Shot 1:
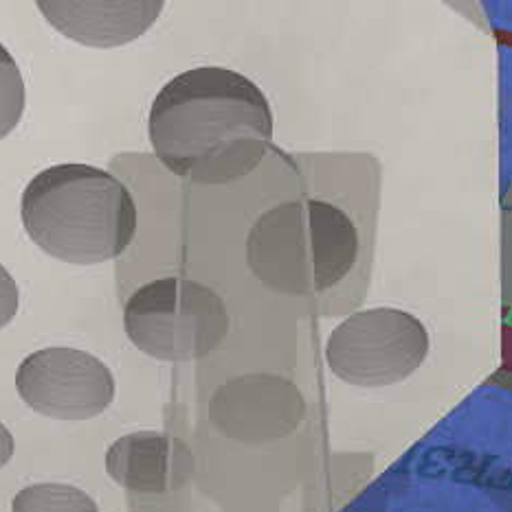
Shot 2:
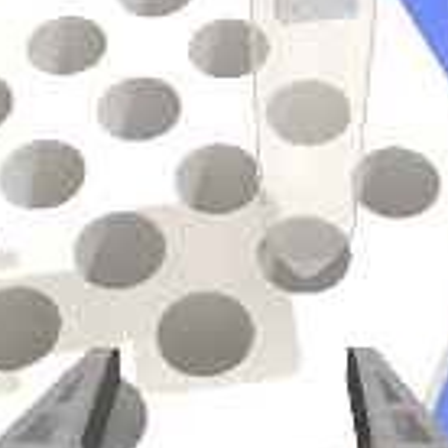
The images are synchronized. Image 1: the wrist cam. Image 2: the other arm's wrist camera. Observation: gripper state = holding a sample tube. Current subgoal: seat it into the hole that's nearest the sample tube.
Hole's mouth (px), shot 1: [210, 128]
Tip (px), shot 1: [243, 138]
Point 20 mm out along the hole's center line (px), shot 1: [210, 182]
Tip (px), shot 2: [306, 268]
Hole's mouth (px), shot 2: [304, 254]
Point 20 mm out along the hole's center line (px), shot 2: [306, 209]
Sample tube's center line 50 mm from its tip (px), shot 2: [309, 142]
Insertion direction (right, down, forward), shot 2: [0.02, 0.50, 0.86]
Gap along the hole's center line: 3.1 mm
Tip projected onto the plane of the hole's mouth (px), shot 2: [306, 274]
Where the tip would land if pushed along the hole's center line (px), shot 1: [242, 130]

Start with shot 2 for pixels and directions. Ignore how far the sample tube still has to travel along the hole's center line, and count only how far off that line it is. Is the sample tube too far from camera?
No

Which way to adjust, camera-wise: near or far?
Far.

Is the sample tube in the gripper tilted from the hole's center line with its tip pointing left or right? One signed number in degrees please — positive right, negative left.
0
